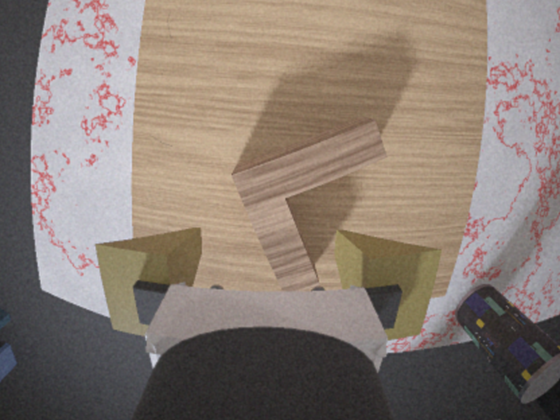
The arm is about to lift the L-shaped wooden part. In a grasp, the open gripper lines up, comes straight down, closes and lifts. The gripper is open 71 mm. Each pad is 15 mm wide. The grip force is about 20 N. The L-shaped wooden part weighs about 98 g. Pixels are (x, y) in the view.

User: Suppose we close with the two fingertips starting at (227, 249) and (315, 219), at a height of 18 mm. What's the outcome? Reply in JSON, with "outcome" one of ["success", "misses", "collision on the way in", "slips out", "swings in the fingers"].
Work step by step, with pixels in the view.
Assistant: Way in: clear.
The fingers overlap it by 14 mm from their tips.
Width at the pads: 28 mm
Once gripped, the pads press on it head-on.
Weight: about 98 g
Center of mass: (298, 198), 29 mm horizontally from the middle of where it's gripped
The pads can hold that.
Answer: {"outcome": "success"}
